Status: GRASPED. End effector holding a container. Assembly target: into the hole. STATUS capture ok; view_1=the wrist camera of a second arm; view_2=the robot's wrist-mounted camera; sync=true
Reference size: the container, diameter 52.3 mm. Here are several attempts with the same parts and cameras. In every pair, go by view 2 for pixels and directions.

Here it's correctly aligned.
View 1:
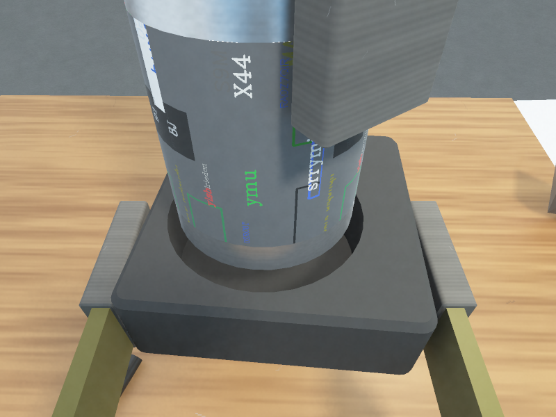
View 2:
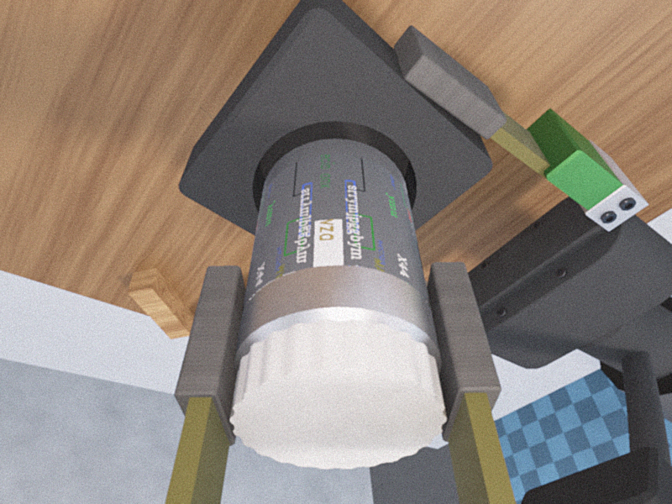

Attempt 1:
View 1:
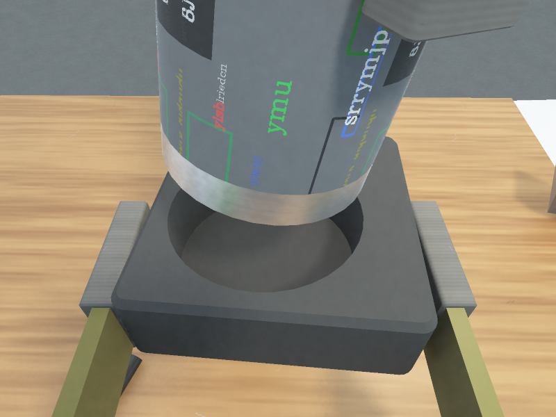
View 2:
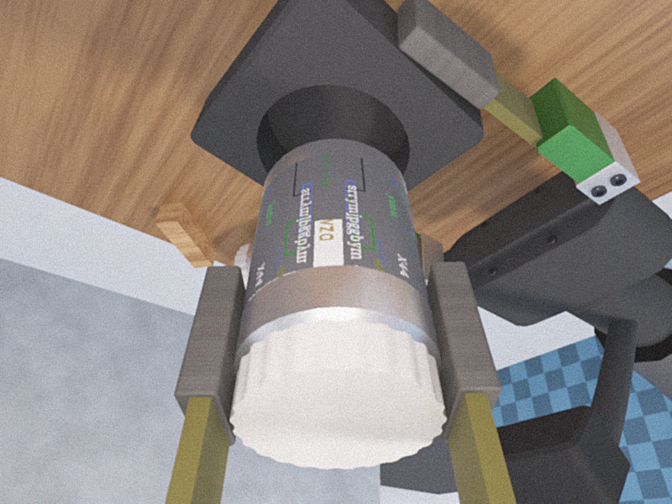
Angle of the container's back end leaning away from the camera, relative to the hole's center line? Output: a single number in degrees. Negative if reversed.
-8

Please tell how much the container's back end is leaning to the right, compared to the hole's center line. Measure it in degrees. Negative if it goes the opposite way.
5
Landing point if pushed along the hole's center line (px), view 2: x=340, y=157
